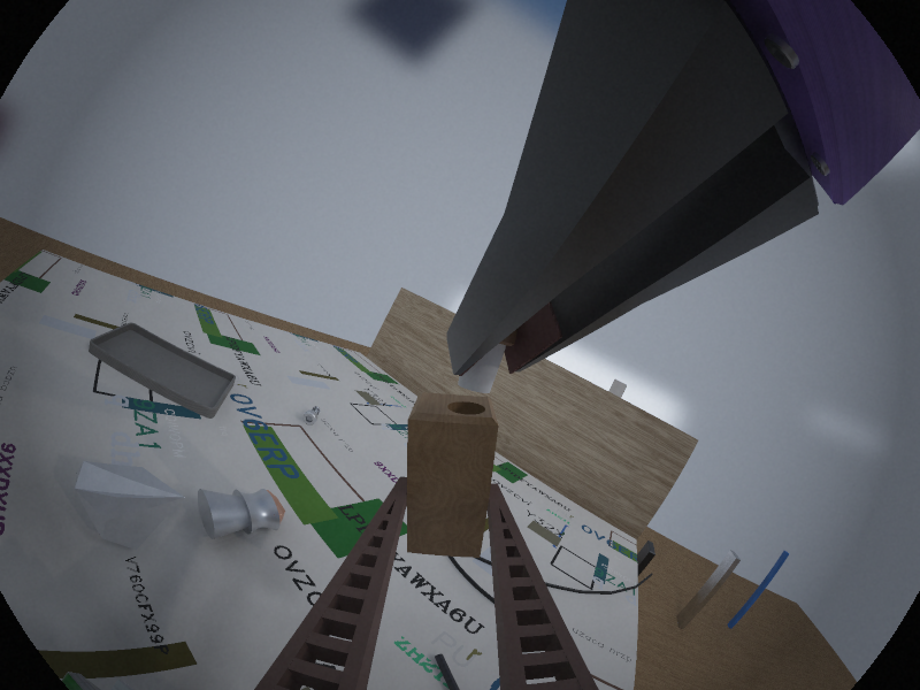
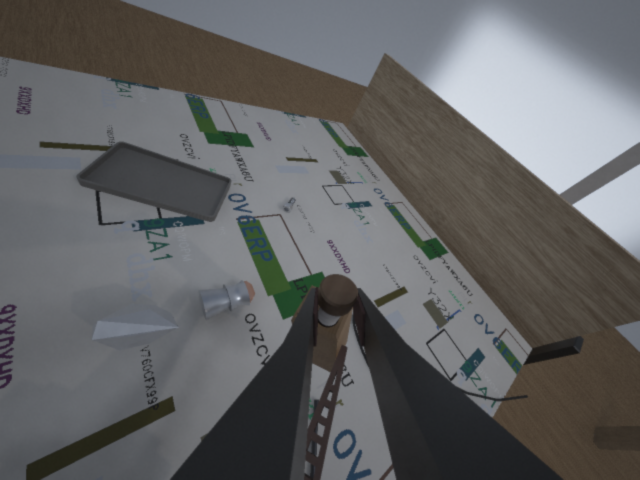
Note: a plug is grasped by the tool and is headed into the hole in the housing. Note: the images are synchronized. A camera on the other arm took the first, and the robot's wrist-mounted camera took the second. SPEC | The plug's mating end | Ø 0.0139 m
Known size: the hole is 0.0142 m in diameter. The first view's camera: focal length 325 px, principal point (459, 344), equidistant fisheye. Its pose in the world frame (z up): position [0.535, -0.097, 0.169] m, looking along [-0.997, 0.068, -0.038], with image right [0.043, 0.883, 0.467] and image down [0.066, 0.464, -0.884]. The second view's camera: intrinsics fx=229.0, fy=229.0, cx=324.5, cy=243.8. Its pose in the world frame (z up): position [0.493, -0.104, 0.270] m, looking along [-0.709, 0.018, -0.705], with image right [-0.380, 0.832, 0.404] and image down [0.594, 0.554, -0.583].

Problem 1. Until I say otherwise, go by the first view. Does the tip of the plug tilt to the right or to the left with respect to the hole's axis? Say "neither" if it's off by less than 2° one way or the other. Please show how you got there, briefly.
Tip at (473, 388)
10 mm back along its center line: (481, 360)
If it were straight, that would be at (476, 360)
The difference has a component of 4.9 px to the right
At about 2.88 px/mm, that's 4.9 / 2.88 = 1.7 mm
Its back end leans asin(1.7 / 10) = 10° that way, so its tip points to the left
So: Left
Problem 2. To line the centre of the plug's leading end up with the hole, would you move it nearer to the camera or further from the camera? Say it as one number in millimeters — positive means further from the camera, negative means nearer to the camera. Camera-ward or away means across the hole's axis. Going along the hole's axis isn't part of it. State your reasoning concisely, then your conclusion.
The first view: tip at (473, 388), hole at (466, 407)
The second view: tip at (327, 316), hole at (327, 316)
Let g be the gap along the axis, d the offset away from the first view's camera, and s the offset to the right in the first view
s ≈ 2.1 mm
In the first view it looks 7.1 mm out along the axis: 0.94 g + 0.33 d = 7.1
In the second view it looks 0.2 mm out along the axis: 0.46 g + 0.8 d - 0.39 s = 0.2
Solving: g = 8.9 mm, d = -3.8 mm
So: 3.8
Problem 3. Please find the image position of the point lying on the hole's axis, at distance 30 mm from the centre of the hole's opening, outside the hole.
(472, 327)
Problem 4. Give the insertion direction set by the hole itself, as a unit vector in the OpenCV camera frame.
[-0.07, 0.99, 0.15]
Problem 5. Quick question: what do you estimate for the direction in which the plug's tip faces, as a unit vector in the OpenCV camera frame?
[-0.25, 0.97, 0.06]
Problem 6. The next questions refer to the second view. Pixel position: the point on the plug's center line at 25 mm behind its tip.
(338, 292)
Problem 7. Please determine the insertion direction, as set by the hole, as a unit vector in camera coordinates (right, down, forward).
[0.00, 0.70, 0.71]
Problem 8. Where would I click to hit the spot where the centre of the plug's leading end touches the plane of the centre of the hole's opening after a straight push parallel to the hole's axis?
(327, 323)
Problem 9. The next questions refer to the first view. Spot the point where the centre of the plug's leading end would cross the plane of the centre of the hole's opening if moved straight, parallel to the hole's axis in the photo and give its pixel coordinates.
(471, 411)
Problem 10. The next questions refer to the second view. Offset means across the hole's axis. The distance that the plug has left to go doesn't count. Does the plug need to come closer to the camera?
No.
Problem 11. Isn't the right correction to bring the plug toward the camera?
No
